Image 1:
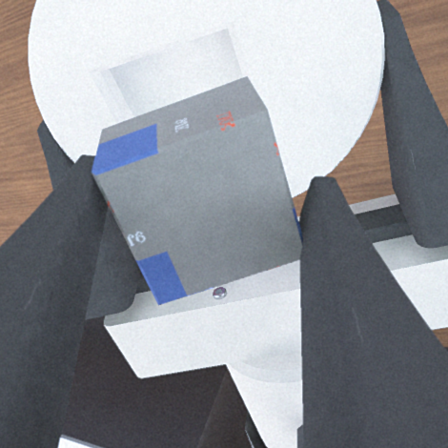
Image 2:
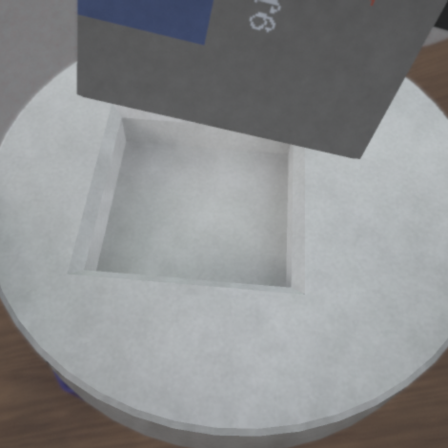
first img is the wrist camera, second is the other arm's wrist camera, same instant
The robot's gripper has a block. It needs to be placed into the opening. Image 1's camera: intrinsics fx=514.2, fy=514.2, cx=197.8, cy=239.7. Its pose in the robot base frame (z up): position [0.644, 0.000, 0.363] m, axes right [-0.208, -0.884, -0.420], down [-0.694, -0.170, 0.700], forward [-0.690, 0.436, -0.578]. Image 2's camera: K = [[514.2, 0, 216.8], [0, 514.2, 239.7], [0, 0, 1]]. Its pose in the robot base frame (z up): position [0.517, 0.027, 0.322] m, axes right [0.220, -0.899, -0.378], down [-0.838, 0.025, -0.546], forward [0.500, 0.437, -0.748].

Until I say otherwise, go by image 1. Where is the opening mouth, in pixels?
[185, 112]
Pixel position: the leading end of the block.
[198, 168]
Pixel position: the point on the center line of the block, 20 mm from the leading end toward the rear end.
[205, 209]
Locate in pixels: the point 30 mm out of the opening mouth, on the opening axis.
[180, 180]
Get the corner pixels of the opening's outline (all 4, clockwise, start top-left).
[98, 75], [227, 31], [264, 145], [152, 176]
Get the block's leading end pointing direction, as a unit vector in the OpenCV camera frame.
[-0.08, -0.53, 0.85]
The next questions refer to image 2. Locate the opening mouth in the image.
[197, 187]
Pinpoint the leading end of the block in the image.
[231, 58]
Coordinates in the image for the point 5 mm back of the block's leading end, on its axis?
[239, 23]
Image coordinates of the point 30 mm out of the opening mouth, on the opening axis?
[194, 54]
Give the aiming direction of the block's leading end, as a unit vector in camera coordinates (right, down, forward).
[-0.21, 0.63, 0.74]
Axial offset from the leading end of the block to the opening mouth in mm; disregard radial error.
28.8 mm
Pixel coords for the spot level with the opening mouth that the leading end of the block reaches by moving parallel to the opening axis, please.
[224, 185]
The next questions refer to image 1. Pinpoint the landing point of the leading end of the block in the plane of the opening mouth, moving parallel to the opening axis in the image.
[200, 103]
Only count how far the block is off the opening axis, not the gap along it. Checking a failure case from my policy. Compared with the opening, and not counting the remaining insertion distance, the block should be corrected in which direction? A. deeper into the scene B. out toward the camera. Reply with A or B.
A
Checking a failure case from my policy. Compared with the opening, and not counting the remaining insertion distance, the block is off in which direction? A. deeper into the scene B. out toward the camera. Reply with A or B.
B
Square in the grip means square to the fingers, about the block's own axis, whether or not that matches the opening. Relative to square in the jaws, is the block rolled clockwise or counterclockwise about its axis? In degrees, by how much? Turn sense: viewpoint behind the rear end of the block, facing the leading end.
counterclockwise, 23°
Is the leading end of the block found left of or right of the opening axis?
right
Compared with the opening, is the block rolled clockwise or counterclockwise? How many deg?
clockwise, 1°
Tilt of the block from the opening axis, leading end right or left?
left
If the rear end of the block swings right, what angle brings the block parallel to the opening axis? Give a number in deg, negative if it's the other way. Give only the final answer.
-5
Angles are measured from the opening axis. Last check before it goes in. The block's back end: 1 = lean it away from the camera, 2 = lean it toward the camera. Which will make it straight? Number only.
1
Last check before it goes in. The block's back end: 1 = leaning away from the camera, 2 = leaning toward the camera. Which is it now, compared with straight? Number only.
2
